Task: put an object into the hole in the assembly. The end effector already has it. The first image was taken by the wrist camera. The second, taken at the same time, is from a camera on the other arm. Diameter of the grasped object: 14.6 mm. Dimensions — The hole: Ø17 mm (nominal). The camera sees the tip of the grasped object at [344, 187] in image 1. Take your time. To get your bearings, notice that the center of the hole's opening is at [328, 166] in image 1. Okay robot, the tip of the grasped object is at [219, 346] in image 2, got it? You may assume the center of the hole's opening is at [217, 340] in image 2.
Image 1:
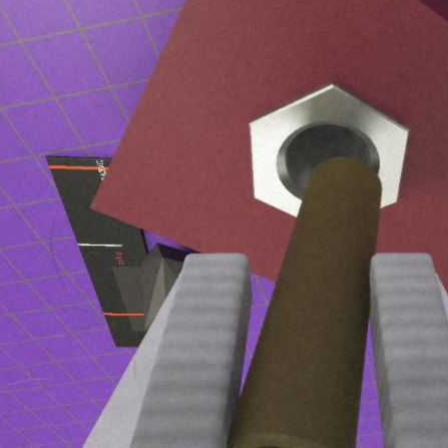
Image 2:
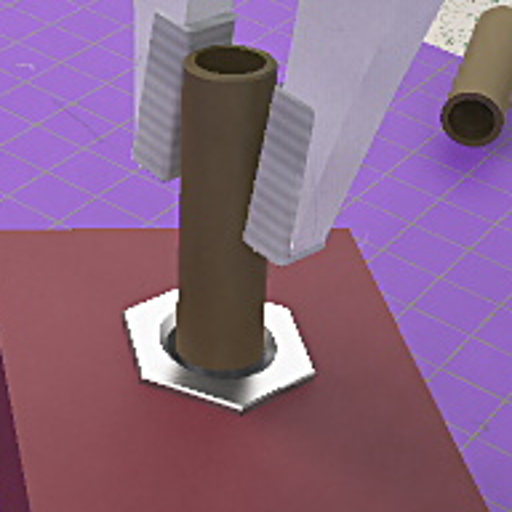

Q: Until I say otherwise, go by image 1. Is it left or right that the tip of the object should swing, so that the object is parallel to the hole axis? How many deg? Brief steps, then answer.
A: Tip at [344, 187]
30 mm back along its center line: [319, 312]
If it were straight, that would be at [352, 314]
The difference has a component of 33.0 px left
At about 6.89 px/mm, that's 33.0 / 6.89 = 4.8 mm
Its back end leans asin(4.8 / 30) = 9° that way, so its tip points right
=> left, 9°
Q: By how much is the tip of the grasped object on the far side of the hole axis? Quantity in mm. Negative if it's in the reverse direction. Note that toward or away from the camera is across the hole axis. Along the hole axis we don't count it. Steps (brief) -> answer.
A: Image 1: tip at [344, 187], hole at [328, 166]
Image 2: tip at [219, 346], hole at [217, 340]
Let g be the gap along the axis, d the offset away from image 1's camera, and s the offset to the right in image 1
s ≈ 3.1 mm
In image 1 it looks 4.2 mm out along the axis: 0.58 g + 0.82 d - 0.02 s = 4.2
In image 2 it looks -1.0 mm out along the axis: 0.79 g - 0.5 d - 0.36 s = -1.0
Solving: g = 2.4 mm, d = 3.5 mm
=> 3.5
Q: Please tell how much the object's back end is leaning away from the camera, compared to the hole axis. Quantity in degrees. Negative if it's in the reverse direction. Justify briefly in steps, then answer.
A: If it were straight, the object would be seen about 38° from end-on
It's seen about 38° from end-on
Its back end leans 38 - 38 = 0°
=> 0
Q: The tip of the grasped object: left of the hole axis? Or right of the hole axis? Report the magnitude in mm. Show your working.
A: Tip at [344, 187], hole at [328, 166]
Gap along the axis ≈ 2.4 mm
Pushed straight in, it lands at [344, 180]
Its miss has a component of 15.9 px right
Scale that way ≈ 5.07 px/mm
Offset = 15.9 / 5.07 = 3.1 mm
=> right, 3.1 mm
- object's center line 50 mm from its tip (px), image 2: [230, 69]
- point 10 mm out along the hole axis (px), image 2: [226, 293]
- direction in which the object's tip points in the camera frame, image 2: [0.00, 0.90, 0.43]
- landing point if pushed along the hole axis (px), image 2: [217, 357]
